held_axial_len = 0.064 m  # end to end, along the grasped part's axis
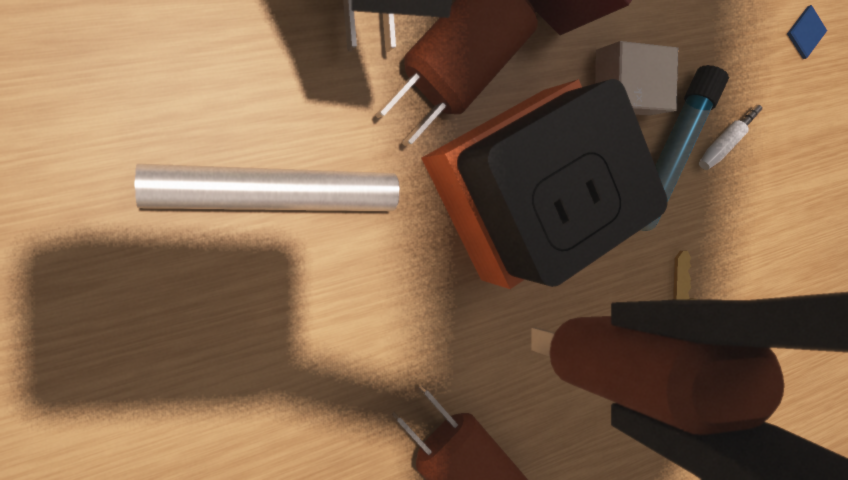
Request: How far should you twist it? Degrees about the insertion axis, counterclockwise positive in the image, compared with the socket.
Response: +29.7
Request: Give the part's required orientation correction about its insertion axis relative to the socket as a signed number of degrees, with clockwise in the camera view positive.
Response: -29.7°
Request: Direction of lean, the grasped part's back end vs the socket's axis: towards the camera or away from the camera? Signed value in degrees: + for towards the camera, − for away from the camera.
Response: 4.0
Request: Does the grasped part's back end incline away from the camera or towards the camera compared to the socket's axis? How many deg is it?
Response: 4.0 deg towards
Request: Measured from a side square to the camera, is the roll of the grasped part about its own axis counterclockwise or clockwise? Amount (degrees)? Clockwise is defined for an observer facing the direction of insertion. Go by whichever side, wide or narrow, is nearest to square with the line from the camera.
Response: 16.7 deg counterclockwise
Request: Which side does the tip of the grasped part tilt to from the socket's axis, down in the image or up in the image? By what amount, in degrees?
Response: 4.5 deg down
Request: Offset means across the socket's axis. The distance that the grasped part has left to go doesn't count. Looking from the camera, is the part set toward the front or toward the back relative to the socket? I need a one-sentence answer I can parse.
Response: It is set toward the front.
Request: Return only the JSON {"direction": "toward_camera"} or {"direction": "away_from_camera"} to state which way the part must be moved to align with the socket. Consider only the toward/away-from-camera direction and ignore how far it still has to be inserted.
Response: {"direction": "away_from_camera"}
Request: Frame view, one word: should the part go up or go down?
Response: up
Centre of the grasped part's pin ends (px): [553, 337]
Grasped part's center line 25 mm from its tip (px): [606, 352]
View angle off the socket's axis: 35.7 deg
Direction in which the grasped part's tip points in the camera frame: [-0.31, 0.01, 0.95]
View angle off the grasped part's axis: 31.4 deg
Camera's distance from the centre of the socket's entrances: 18.2 cm
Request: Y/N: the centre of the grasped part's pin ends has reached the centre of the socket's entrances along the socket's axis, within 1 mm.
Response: No
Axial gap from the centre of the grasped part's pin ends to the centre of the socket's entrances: 8.7 mm
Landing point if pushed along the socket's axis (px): [536, 330]
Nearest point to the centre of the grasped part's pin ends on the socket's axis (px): [596, 202]
